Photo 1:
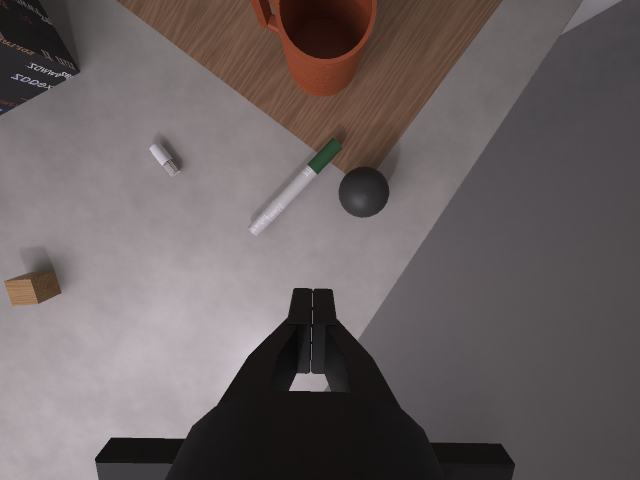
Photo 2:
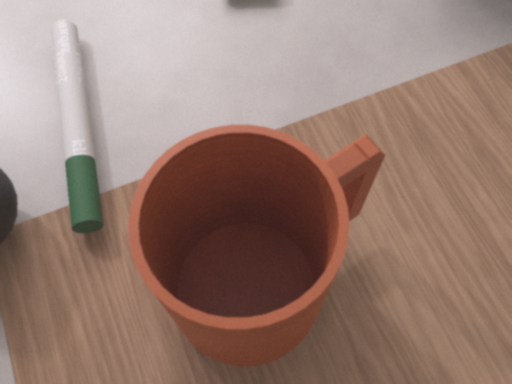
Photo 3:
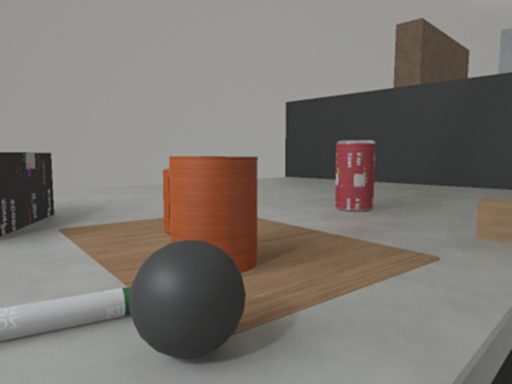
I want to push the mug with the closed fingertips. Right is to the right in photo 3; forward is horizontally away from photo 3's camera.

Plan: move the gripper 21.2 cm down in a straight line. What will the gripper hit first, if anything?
The table
